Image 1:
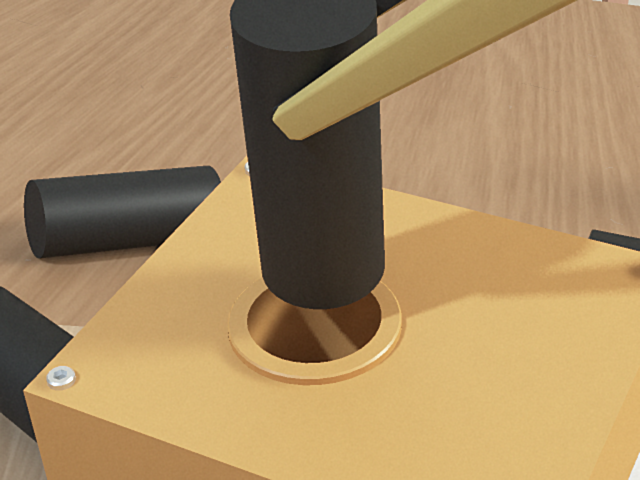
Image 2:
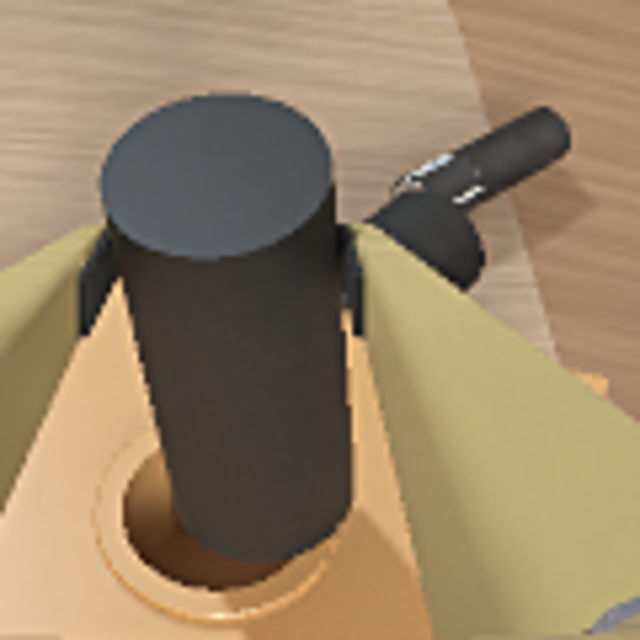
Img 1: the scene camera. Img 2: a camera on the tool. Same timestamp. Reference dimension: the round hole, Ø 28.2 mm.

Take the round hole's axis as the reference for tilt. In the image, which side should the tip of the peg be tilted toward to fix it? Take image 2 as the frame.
Left

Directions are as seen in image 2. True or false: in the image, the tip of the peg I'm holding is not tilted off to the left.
True

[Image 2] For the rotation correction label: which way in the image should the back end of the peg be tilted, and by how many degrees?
Right, 5°

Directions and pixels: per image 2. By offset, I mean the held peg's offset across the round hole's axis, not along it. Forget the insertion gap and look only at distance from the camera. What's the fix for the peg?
Move it away from the camera.

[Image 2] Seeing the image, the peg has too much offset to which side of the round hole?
The right
